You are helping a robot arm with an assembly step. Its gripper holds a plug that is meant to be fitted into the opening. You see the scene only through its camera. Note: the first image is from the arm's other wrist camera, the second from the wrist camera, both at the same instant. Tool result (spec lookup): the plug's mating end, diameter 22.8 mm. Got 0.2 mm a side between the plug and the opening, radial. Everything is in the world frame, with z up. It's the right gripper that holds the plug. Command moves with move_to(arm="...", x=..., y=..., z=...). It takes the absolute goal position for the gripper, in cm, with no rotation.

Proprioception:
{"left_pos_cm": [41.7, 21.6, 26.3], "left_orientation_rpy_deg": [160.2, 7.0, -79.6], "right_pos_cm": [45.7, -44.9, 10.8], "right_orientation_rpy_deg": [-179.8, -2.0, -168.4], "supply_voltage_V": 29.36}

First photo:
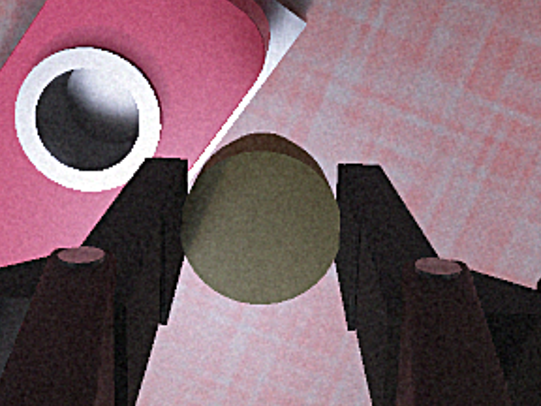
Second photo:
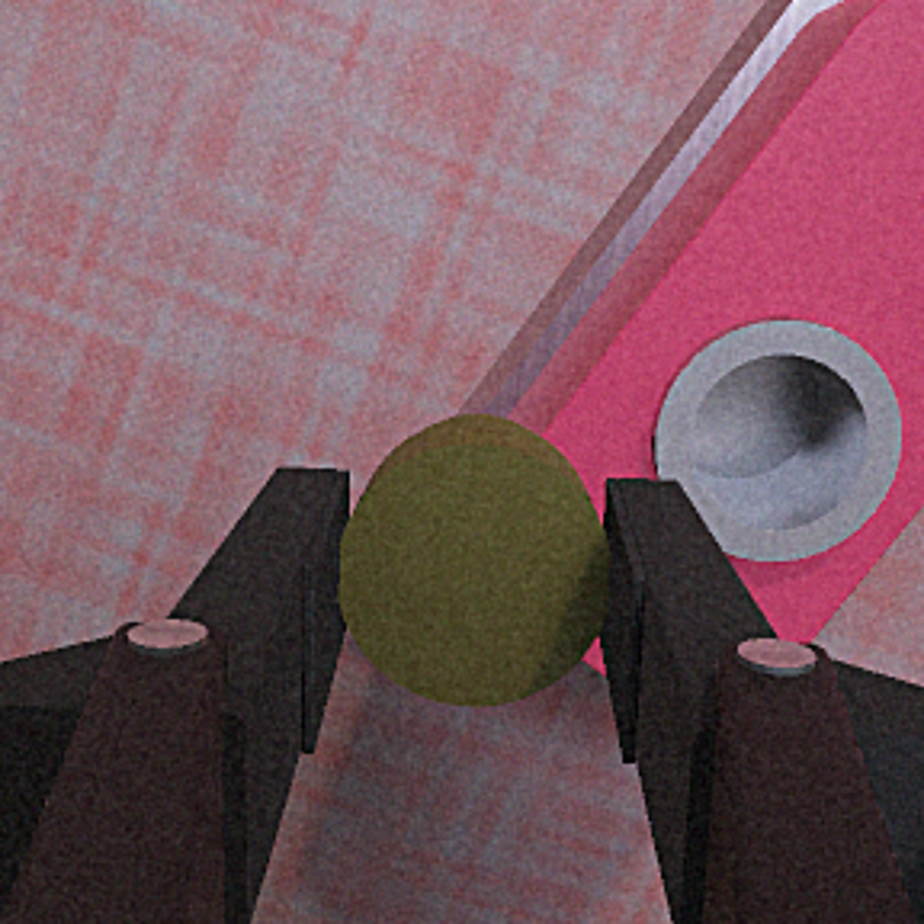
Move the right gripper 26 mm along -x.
move_to(arm="right", x=43.1, y=-44.9, z=10.8)

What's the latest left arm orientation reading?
[160.2, 7.0, -79.6]
